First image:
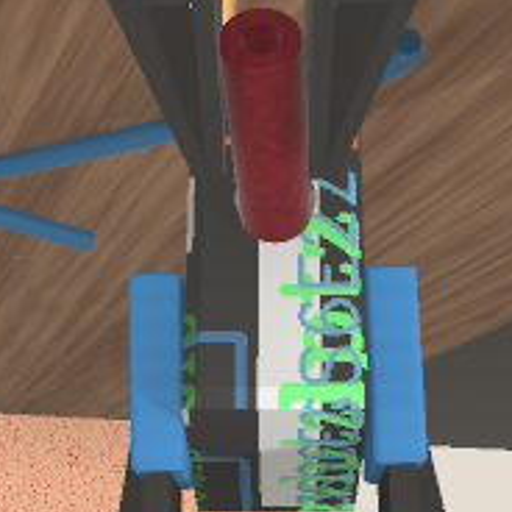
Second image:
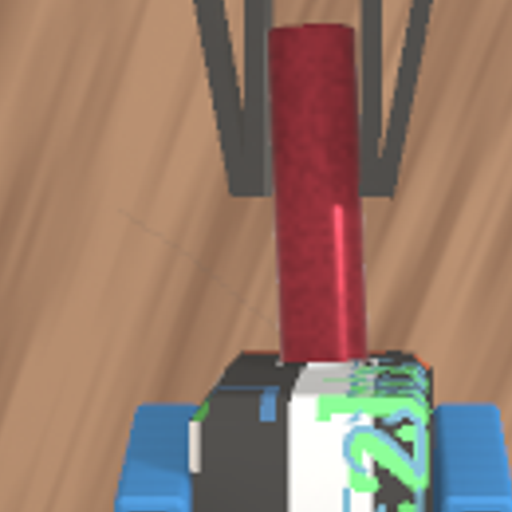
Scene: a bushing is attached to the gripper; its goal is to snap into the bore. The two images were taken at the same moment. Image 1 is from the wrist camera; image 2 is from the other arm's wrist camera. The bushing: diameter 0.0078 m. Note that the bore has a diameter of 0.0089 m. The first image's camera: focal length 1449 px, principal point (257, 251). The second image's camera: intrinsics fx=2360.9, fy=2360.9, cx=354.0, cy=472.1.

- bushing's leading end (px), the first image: (275, 212)
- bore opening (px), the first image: (275, 197)
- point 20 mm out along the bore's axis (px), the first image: (275, 92)
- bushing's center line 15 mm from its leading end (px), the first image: (268, 128)
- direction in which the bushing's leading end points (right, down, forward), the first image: [0.06, 0.53, 0.84]
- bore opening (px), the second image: (325, 363)
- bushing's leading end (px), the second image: (324, 360)
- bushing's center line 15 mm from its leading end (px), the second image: (317, 187)
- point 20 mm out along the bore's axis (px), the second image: (326, 133)
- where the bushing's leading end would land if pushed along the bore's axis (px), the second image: (324, 366)
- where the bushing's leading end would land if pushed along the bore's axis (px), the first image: (275, 214)
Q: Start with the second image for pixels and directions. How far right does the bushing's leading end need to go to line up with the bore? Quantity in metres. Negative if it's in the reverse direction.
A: 0.000
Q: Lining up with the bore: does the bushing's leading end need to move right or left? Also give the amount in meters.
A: 0.000 m
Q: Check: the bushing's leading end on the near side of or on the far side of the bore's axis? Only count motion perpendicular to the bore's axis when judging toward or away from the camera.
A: near side
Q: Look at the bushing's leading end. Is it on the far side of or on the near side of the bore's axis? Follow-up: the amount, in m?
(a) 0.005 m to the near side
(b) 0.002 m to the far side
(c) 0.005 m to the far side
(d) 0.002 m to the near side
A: d
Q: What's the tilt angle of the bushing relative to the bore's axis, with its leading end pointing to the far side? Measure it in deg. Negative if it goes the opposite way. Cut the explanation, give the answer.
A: -4
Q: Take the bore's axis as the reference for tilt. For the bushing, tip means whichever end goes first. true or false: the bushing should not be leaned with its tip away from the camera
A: false
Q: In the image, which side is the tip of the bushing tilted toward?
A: Right
